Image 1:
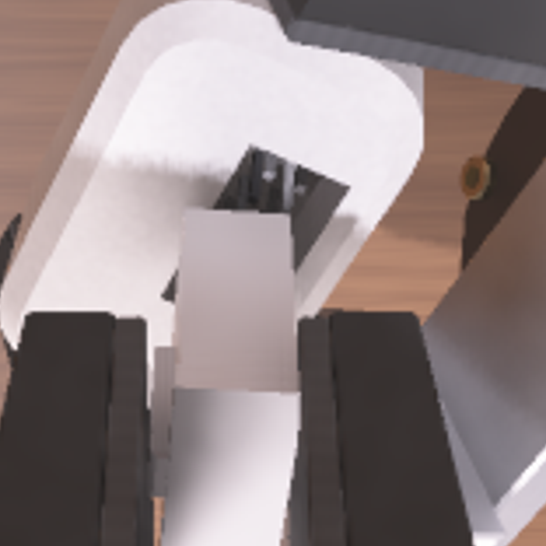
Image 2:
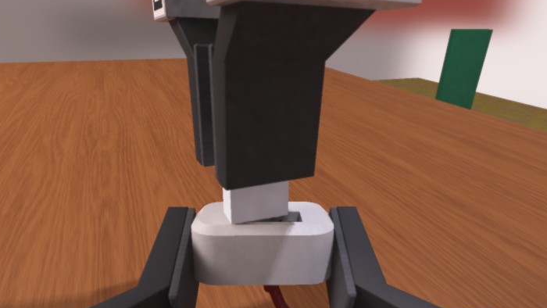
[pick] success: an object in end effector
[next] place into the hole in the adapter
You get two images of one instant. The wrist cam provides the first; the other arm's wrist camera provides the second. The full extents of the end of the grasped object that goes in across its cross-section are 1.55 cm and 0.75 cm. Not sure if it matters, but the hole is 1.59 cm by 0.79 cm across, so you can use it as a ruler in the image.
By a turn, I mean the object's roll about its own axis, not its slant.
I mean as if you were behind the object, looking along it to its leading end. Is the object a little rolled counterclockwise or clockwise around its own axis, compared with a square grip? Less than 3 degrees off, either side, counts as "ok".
Clockwise
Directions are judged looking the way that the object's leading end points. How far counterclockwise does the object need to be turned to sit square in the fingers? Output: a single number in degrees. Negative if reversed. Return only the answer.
5
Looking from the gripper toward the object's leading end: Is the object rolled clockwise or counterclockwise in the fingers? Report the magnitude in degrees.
Clockwise, 5 degrees
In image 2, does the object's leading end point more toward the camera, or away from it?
Away
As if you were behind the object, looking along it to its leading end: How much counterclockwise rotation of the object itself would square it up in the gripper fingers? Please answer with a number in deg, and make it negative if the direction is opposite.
5
